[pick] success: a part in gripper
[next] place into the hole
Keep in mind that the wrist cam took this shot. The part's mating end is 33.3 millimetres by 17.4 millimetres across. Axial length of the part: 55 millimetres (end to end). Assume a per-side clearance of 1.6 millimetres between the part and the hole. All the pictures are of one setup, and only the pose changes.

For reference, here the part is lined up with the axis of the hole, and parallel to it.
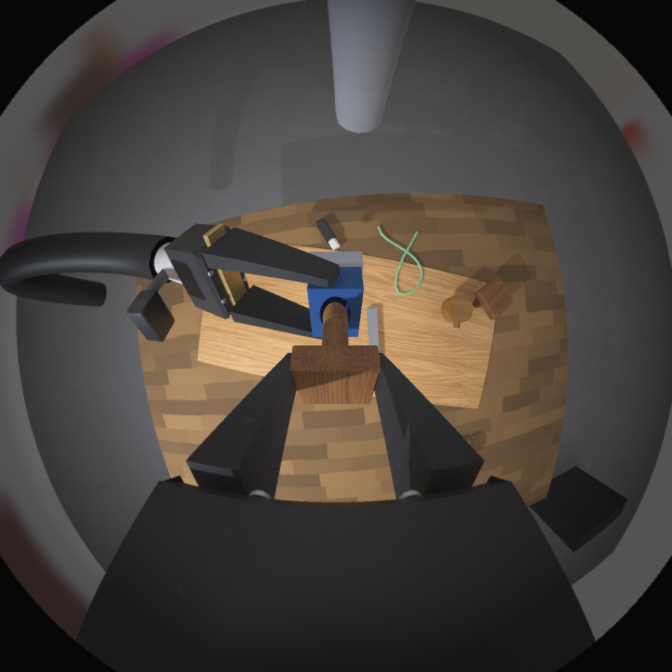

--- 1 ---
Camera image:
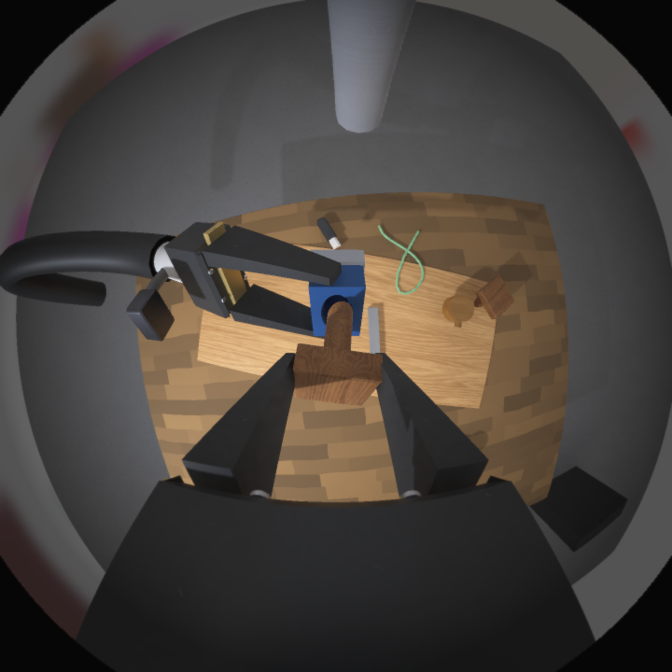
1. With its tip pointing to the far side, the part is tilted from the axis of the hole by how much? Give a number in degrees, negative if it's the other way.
-4.1
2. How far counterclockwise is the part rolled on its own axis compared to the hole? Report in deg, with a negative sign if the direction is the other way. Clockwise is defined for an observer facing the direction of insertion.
-7.7
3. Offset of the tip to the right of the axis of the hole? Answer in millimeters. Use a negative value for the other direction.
2.1
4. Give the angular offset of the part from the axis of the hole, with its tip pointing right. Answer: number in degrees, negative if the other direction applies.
5.0
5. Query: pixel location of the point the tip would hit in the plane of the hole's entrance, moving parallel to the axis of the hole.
[339, 313]

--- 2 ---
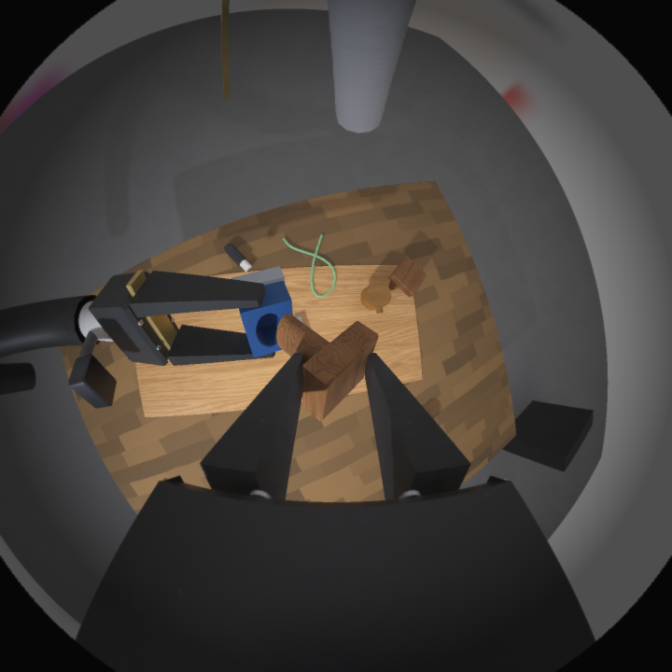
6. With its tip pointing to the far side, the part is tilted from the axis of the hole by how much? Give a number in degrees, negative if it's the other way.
-3.3
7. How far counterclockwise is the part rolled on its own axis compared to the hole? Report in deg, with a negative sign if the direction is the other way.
-3.7
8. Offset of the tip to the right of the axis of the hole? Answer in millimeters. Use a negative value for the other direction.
10.3
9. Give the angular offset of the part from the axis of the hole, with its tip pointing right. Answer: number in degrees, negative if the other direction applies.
-26.1
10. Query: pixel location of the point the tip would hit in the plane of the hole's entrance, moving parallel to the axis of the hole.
[281, 318]
